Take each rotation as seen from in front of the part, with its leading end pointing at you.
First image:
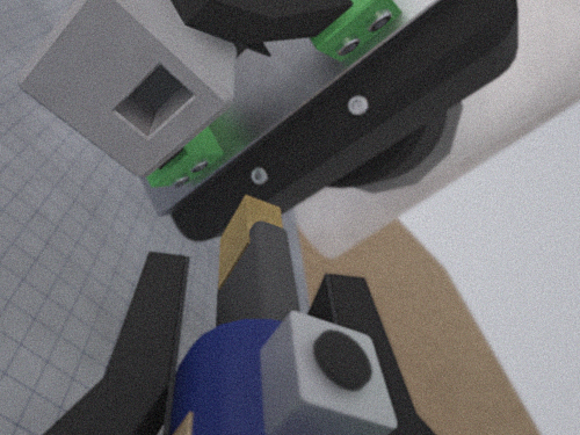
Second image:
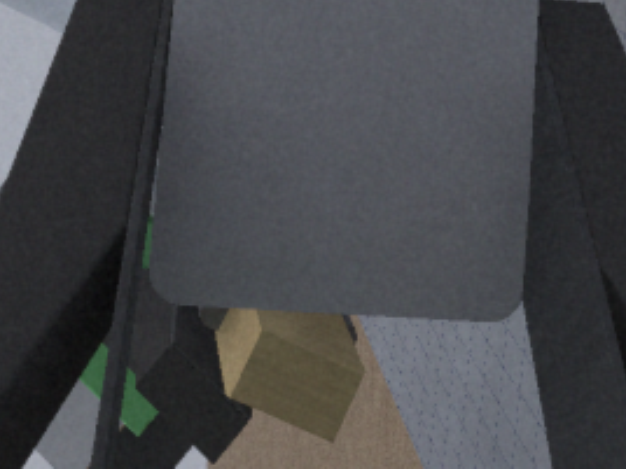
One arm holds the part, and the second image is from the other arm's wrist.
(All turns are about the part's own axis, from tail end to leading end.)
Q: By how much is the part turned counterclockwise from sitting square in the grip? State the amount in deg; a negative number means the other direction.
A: 16

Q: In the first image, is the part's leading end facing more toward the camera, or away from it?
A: Away
